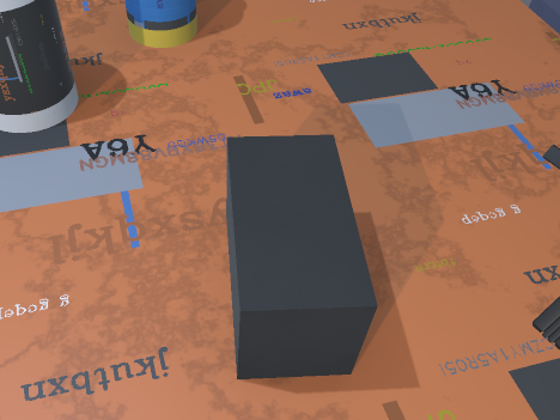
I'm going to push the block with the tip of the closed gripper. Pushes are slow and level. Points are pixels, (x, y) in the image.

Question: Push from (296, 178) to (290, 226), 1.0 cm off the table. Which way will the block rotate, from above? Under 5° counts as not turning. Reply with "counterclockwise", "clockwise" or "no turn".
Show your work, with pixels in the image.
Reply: In the image, it goes mostly down.
The center of mass is at (287, 252). Projected to the push's height, it's at (283, 275).
The push's line passes through the center of mass.
Pushing down, through the center of mass, slides it with almost no turn.
Answer: no turn
